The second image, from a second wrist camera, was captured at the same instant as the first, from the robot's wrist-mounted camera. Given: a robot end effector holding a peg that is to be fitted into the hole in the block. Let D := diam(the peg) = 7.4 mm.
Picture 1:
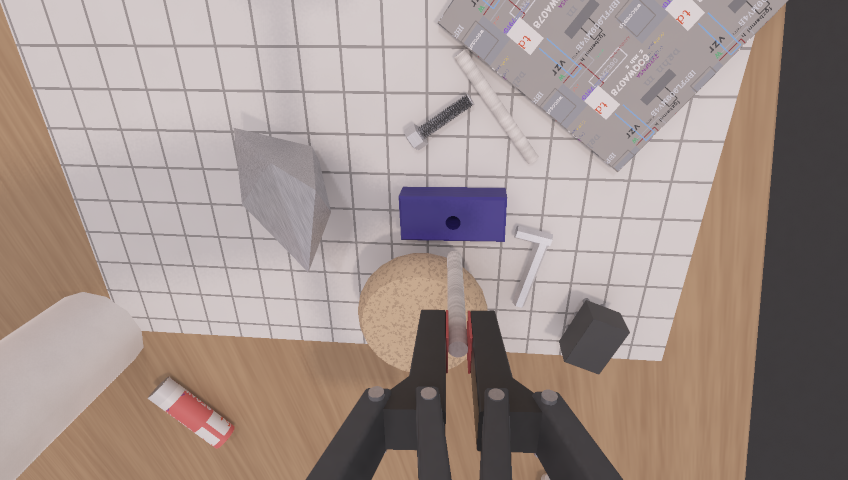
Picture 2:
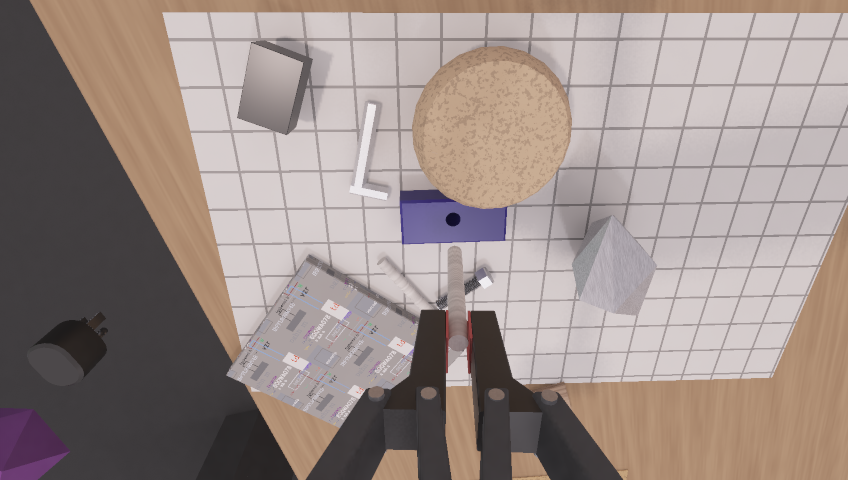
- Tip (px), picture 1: [454, 257]
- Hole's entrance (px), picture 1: [453, 222]
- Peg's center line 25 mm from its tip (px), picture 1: [455, 282]
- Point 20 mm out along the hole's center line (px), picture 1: [451, 237]
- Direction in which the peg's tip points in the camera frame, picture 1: [0.03, -0.44, 0.90]
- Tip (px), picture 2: [454, 252]
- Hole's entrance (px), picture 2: [453, 219]
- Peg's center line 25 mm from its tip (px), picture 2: [455, 277]
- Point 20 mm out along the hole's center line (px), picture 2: [456, 233]
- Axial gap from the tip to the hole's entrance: 43.1 mm
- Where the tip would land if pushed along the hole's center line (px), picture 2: [448, 219]
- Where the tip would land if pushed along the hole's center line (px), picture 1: [457, 223]

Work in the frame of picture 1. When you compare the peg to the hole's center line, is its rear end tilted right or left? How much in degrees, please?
4 deg right

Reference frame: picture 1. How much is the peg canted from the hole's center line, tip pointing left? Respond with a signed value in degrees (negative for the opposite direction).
4

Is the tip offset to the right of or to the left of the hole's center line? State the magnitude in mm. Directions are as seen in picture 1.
2.8 mm right

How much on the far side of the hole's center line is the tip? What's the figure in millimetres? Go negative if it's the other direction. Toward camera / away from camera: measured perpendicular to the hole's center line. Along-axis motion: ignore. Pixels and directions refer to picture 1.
0.2
